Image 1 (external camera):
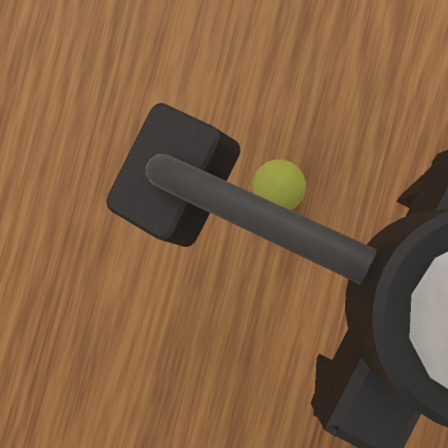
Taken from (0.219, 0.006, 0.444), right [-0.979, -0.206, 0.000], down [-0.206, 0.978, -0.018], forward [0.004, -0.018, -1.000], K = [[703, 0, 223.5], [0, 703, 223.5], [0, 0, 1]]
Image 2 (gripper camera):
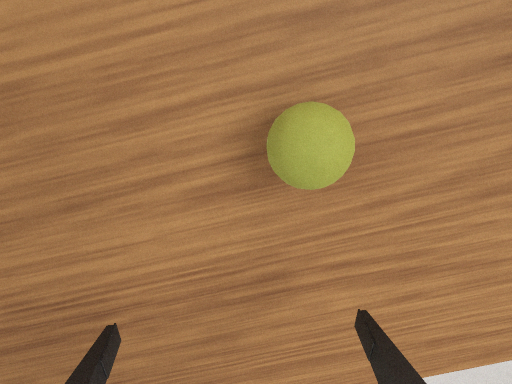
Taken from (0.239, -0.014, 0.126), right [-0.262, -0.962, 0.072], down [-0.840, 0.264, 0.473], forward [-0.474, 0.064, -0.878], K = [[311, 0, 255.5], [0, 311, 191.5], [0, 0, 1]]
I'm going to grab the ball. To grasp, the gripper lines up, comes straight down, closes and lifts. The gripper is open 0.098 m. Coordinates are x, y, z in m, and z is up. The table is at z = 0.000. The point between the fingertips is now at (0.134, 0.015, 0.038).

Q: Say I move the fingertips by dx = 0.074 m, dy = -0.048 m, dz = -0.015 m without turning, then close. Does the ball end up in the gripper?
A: No.

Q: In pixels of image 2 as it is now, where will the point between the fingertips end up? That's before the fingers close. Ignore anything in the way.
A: (314, 111)
